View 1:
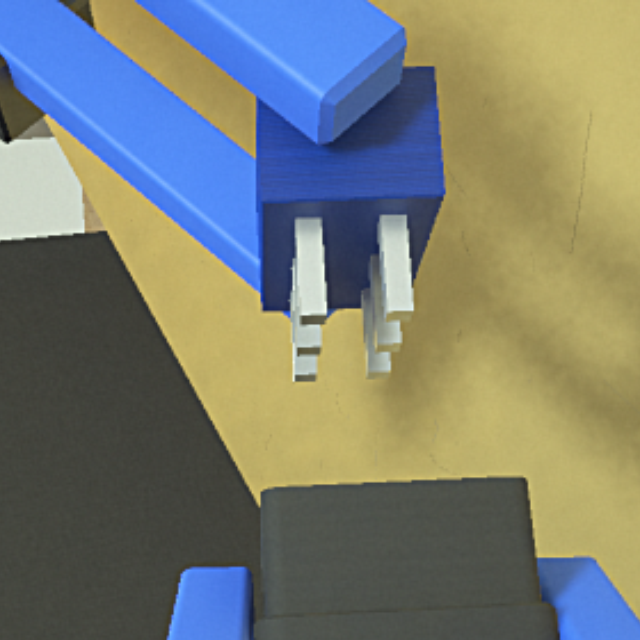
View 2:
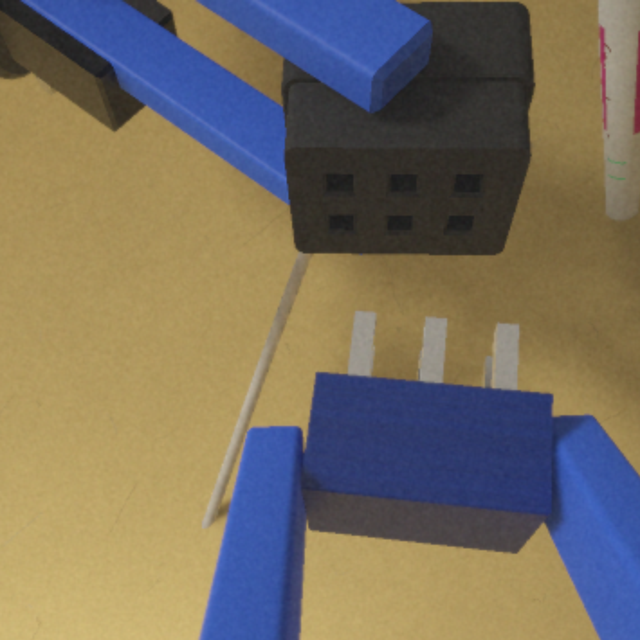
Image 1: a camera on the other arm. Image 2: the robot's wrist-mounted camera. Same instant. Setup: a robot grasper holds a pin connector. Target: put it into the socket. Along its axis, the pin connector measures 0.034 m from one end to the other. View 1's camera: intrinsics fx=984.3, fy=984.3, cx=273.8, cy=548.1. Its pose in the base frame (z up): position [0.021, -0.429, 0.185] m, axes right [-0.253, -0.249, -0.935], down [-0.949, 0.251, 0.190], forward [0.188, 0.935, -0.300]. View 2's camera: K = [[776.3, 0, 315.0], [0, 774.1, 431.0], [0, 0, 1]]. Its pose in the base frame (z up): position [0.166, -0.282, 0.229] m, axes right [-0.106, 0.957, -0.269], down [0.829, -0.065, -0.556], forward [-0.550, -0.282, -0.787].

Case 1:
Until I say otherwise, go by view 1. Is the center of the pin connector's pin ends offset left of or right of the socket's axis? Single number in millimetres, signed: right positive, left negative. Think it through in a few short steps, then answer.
Leading end at (348, 349), socket at (375, 530)
Gap along the axis ≈ 30.1 mm
Pushed straight in, it lands at (363, 541)
Its miss has a component of 13.4 px left
Scale that way ≈ 7.1 px/mm
Offset = 13.4 / 7.1 = 1.9 mm
So: -1.9

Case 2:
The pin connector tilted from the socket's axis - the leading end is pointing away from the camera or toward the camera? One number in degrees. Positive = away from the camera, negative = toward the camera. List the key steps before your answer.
Leading end at (348, 349)
30 mm back along its center line: (336, 167)
If it were straight, that would be at (335, 176)
The difference has a component of 9.2 px toward the camera
At about 3.86 px/mm, that's 9.2 / 3.86 = 2.4 mm
Its rear end leans asin(2.4 / 30) = 5° that way, so its leading end points away from the camera
So: 5

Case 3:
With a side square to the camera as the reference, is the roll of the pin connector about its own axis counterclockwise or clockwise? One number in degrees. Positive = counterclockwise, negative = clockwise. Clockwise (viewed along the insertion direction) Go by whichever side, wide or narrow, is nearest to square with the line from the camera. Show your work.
Across its leading end, its midline runs from (297, 351) to (399, 347)
Square to the camera, that would run from (297, 353) to (400, 345)
So it's rolled about 6° counterclockwise
So: 6

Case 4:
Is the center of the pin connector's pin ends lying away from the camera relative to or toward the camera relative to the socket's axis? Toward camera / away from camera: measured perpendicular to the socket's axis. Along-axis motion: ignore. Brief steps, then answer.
View 1: leading end at (348, 349), socket at (375, 530)
View 2: leading end at (432, 339), socket at (402, 206)
Let g be the gap along the axis, d the offset away from view 1's camera, and s the offset to the right in view 1
s ≈ -1.9 mm
In view 1 it looks 27.7 mm out along the axis: 0.97 g - 0.26 d = 27.7
In view 2 it looks 5.5 mm across the axis (right is positive): 0.98 d - 0.17 s = 5.5
Solving: g = 30.0 mm, d = 5.3 mm
So: away

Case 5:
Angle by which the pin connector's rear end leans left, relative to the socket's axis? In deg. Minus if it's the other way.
-1

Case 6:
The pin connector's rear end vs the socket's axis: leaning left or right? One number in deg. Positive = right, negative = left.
1

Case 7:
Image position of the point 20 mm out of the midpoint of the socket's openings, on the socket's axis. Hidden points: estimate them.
(365, 396)

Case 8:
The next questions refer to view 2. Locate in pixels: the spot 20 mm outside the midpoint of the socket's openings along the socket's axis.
(401, 294)

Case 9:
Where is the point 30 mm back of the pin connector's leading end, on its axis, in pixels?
(419, 499)

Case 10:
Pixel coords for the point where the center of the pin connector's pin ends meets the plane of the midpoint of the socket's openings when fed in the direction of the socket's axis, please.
(430, 202)

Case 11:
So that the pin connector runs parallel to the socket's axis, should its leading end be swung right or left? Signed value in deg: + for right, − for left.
-5
